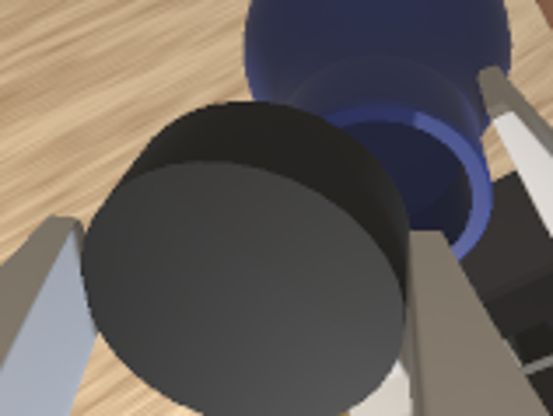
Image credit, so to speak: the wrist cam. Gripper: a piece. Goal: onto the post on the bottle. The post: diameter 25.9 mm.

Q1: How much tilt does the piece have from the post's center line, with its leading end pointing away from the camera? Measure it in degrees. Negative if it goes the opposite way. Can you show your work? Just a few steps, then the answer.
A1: If it were straight, the piece would be seen about 37° from end-on
It's seen about 35° from end-on
Its rear end leans 37 - 35 = 2° nearer to the camera, so its leading end points further from the camera
Answer: +2
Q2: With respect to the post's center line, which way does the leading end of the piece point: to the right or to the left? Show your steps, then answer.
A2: Leading end at (264, 233)
10 mm back along its center line: (244, 289)
If it were straight, that would be at (253, 295)
The difference has a component of 9.9 px to the left
At about 10.6 px/mm, that's 9.9 / 10.6 = 0.9 mm
Its rear end leans asin(0.9 / 10) = 5° that way, so its leading end points to the right
Answer: Right
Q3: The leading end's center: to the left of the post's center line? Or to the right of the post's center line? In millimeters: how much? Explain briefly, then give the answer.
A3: Leading end at (264, 233), post at (378, 203)
Gap along the axis ≈ 7.6 mm
Pushed straight on, it lands at (272, 194)
Its miss has a component of 107.1 px to the left
Scale that way ≈ 8.91 px/mm
Offset = 107.1 / 8.91 = 12.0 mm
Answer: 12.0 mm left
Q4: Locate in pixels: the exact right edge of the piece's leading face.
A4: (410, 255)
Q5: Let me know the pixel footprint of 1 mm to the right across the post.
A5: 8.9
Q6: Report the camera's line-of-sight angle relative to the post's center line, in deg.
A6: 34
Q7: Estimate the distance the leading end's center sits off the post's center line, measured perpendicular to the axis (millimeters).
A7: 12.0
